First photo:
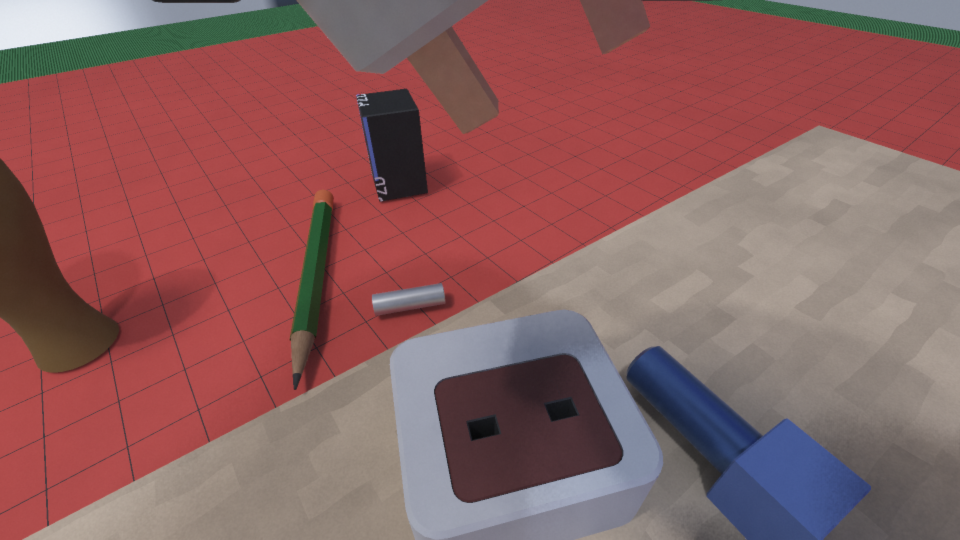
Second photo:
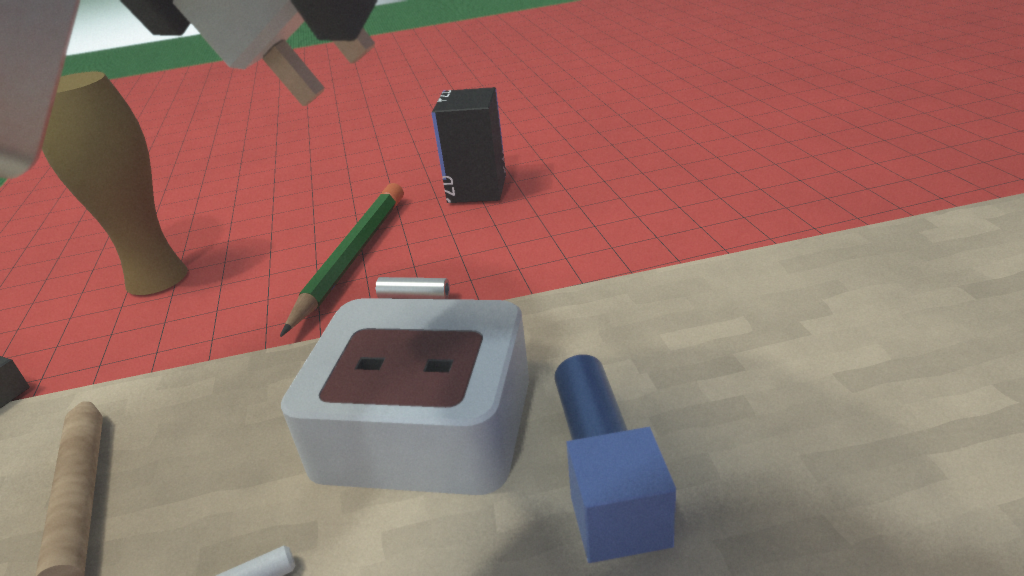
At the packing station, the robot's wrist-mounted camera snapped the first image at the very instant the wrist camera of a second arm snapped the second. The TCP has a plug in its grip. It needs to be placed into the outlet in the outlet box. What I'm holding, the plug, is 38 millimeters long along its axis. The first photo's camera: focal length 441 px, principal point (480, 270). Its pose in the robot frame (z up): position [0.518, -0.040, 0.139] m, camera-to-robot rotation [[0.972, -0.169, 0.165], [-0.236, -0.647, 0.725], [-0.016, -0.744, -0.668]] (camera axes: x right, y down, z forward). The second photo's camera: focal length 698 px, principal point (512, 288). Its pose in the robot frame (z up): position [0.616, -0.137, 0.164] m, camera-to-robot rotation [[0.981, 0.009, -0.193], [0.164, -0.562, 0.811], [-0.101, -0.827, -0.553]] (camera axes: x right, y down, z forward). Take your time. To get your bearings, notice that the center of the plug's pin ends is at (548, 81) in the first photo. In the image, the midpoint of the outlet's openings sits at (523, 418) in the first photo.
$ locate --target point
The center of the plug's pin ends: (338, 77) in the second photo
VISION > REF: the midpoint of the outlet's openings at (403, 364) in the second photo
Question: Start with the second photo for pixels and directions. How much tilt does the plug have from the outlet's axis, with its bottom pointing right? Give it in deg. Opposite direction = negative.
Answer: +27
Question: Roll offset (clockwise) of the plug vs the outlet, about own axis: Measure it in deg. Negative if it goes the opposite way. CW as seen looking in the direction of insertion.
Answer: +16
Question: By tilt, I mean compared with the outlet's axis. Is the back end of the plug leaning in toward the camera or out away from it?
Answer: away
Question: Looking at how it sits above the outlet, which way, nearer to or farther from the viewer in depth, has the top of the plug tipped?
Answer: Away from the viewer
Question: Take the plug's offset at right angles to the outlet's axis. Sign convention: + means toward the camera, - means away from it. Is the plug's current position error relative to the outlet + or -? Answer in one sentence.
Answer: The error is -.
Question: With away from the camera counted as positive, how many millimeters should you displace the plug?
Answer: -2 mm
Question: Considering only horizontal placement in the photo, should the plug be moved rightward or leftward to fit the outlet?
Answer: It should be moved leftward.
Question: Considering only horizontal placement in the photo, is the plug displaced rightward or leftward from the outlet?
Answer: It's displaced rightward.
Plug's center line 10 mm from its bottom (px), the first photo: (513, 16)
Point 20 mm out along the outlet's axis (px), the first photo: (527, 374)
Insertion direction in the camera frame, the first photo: [0.02, 0.74, 0.67]
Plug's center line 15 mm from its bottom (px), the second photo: (294, 24)
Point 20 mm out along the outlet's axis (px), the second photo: (390, 311)
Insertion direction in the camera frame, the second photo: [0.10, 0.83, 0.55]
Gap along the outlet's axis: 87 mm
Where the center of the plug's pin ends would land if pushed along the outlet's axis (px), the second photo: (406, 359)
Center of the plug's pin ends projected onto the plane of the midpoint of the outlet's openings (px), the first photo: (520, 409)
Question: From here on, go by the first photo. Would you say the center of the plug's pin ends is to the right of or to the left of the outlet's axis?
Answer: Left
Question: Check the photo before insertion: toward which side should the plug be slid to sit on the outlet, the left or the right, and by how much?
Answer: The right, 1 mm
